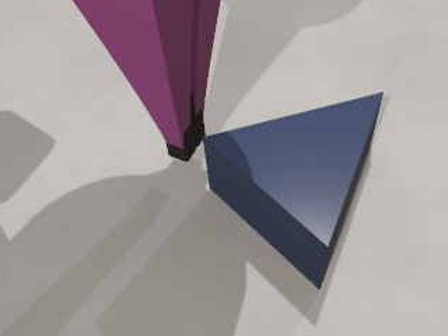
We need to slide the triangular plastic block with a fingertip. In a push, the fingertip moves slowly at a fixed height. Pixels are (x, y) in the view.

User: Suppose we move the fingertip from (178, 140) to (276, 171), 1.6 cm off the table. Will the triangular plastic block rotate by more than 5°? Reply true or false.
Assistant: true
